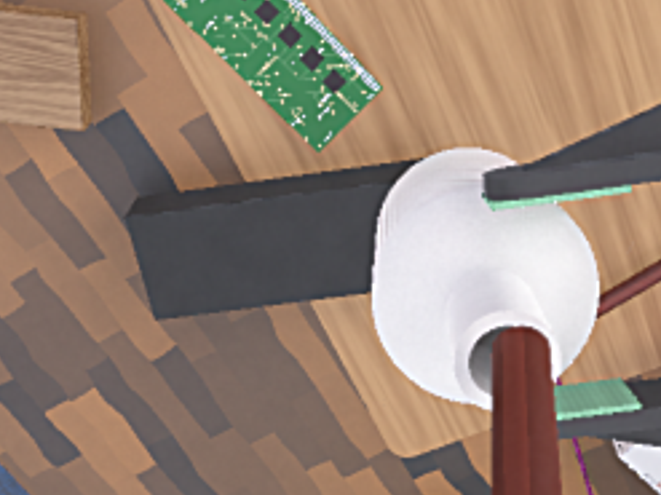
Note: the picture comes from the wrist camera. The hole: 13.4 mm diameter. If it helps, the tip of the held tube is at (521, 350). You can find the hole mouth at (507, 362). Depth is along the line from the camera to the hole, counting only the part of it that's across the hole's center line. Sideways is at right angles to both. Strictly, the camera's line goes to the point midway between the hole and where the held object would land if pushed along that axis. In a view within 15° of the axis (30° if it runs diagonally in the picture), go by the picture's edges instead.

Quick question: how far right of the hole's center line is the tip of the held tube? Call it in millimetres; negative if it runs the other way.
3.0
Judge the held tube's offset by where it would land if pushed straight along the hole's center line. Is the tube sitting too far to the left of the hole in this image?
No
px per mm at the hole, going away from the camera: 5.4
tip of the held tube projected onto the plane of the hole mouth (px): (519, 347)
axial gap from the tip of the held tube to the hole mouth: 1.6 mm
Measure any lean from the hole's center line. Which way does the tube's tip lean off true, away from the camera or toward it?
Toward
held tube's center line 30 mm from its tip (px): (525, 465)
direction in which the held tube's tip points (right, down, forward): [0.09, -0.61, 0.79]
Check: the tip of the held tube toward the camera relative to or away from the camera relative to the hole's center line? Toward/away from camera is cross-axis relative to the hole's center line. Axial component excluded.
toward
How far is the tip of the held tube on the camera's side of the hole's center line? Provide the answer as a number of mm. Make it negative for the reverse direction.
1.8
